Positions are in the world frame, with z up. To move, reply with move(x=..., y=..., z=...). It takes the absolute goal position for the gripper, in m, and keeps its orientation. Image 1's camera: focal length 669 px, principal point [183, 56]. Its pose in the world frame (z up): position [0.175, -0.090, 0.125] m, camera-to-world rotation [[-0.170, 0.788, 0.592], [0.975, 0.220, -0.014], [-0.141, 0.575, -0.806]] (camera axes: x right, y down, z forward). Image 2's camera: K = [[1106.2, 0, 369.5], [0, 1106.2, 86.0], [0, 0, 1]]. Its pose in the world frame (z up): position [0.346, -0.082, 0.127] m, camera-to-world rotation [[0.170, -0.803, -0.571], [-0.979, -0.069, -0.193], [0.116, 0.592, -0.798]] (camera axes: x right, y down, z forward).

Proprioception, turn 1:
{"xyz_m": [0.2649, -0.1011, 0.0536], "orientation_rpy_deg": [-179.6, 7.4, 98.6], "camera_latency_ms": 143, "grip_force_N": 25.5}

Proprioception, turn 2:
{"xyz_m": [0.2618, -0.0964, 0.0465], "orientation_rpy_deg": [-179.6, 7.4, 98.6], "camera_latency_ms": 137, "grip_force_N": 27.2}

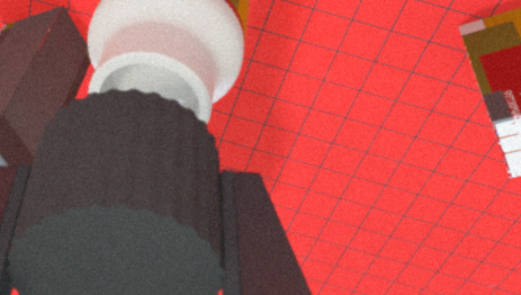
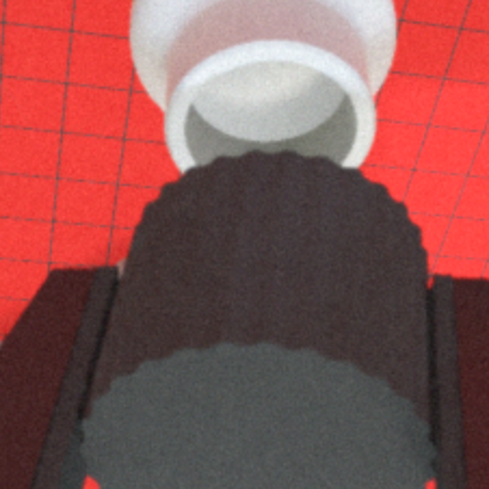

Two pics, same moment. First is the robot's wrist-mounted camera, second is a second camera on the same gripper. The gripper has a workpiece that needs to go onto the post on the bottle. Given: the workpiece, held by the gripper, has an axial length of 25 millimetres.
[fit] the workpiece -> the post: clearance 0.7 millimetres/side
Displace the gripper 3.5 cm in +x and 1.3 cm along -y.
move(x=0.2968, y=-0.1094, z=0.0465)

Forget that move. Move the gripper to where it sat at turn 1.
move(x=0.2649, y=-0.1011, z=0.0536)

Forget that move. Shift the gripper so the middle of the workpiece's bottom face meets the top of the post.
move(x=0.2650, y=-0.0959, z=0.0275)
